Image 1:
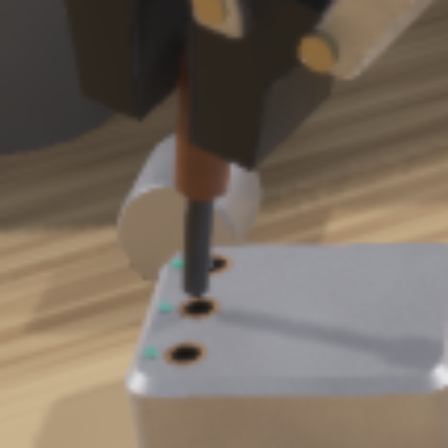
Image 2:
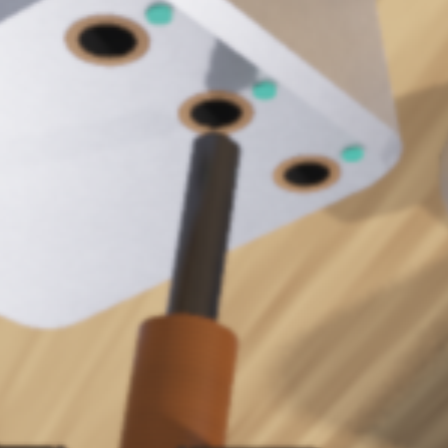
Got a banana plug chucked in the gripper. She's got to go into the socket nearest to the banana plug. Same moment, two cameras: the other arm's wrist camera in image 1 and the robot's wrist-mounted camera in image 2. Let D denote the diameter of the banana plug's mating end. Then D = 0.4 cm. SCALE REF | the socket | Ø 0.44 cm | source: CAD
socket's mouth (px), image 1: [199, 308]
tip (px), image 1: [194, 290]
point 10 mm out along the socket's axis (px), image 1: [190, 246]
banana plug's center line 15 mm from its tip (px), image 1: [200, 202]
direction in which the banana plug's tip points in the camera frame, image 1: [-0.11, 0.65, 0.76]
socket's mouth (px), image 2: [216, 113]
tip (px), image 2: [218, 140]
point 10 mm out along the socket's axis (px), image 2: [228, 214]
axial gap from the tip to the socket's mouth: 3.1 mm
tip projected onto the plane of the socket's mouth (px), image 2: [214, 110]
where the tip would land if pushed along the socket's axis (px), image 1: [197, 309]
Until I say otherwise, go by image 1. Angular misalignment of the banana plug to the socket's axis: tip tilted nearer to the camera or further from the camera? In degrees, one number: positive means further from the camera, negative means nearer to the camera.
8
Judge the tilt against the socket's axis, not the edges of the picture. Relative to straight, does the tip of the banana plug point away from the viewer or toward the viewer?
away
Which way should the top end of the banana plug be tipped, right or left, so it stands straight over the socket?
It should be tipped left.
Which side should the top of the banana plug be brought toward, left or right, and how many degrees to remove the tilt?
Left, 10°
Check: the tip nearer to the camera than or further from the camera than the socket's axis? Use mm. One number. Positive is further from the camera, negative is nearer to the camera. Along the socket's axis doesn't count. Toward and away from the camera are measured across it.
-0.4
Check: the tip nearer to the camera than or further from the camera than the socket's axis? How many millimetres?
0.4 mm nearer
